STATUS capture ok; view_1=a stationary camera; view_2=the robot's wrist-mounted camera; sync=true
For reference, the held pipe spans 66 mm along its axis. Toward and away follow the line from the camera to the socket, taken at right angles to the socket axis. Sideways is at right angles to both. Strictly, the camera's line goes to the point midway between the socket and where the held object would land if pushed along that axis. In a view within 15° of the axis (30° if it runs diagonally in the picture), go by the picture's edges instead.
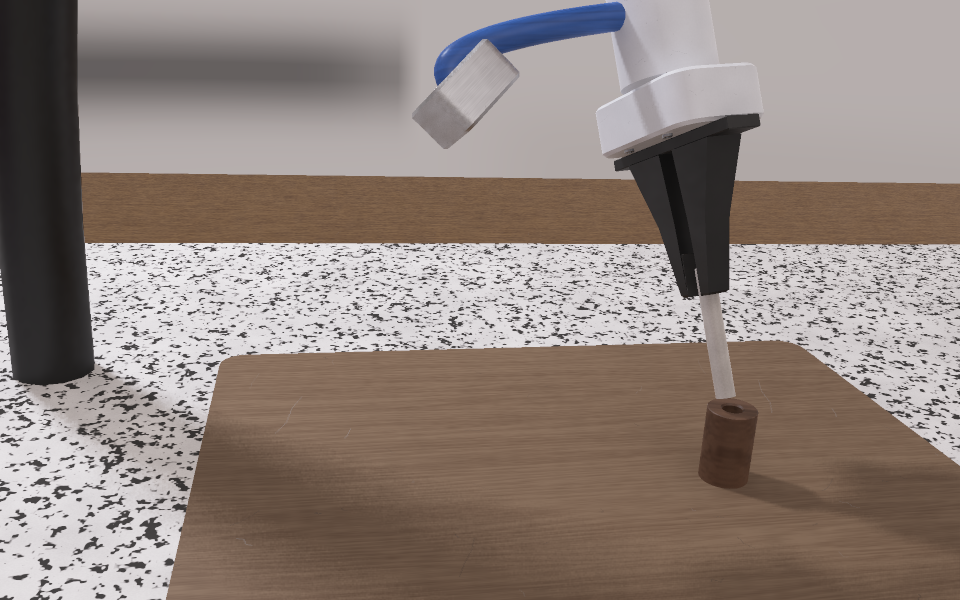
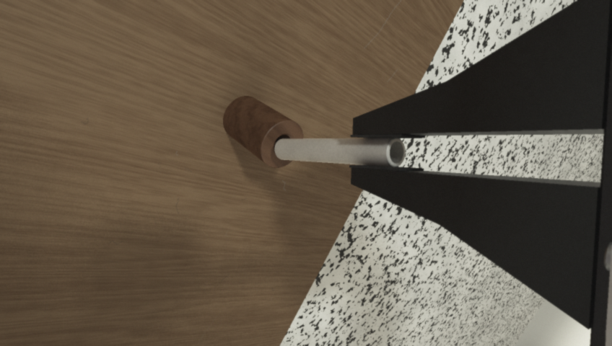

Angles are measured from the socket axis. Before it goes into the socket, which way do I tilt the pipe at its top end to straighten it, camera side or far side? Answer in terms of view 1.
Camera side
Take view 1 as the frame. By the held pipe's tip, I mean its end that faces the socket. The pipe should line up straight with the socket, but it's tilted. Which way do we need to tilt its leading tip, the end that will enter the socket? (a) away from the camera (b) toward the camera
a
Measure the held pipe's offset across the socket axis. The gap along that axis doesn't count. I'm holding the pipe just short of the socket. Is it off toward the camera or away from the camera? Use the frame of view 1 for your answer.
It's off toward the camera.
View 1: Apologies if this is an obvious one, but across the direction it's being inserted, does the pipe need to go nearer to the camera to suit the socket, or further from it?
further
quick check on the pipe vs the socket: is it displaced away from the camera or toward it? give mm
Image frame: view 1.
toward the camera, 3 mm
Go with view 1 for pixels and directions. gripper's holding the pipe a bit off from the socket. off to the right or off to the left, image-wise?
to the left
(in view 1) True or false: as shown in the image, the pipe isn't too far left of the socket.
False
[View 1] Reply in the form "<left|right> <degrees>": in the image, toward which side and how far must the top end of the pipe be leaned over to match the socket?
right 17
